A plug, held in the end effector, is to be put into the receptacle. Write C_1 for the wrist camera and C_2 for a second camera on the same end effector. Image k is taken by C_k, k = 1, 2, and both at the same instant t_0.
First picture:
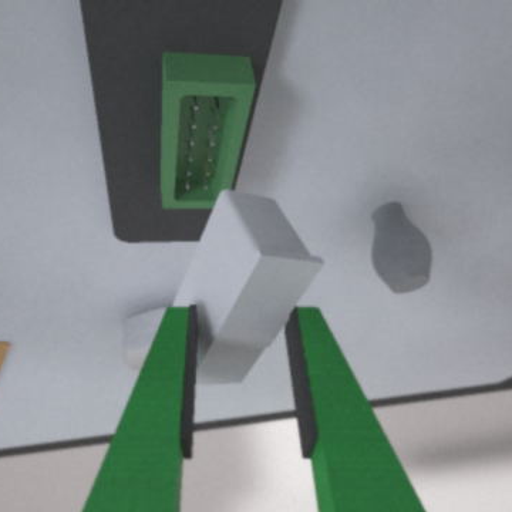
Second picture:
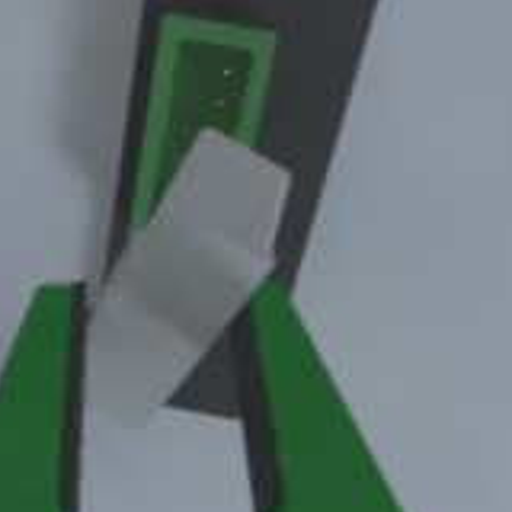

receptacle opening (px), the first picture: [202, 156]
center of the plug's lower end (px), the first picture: [217, 261]
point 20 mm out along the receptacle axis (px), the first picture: [209, 210]
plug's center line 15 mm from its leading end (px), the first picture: [237, 304]
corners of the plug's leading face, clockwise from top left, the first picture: [221, 187], [277, 199], [215, 316], [168, 314]
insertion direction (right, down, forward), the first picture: [-0.13, -0.93, 0.35]
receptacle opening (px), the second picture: [196, 146]
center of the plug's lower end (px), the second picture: [188, 243]
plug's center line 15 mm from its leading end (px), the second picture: [164, 301]
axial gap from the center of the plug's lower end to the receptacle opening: 41.1 mm
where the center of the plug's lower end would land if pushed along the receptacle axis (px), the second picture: [196, 178]
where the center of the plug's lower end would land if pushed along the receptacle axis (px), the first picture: [199, 138]

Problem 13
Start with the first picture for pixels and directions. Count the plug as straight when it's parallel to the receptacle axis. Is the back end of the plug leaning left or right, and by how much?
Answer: Right, 11.7°

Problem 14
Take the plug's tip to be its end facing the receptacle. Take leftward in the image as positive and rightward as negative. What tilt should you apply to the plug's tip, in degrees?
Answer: -11.7°

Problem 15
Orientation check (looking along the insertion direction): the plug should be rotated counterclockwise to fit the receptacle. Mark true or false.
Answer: True

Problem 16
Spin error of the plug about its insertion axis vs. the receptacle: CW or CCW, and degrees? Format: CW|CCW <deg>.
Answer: CW 18.0

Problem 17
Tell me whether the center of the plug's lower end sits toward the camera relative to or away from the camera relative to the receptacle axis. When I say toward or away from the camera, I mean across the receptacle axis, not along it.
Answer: toward

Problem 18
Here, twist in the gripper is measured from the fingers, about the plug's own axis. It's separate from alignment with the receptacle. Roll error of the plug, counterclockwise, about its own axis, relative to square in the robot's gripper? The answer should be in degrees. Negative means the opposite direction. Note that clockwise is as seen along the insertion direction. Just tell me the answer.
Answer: -23.0

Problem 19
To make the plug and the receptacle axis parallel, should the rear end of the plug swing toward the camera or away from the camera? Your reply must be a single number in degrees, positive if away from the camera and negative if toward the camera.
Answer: +14.4
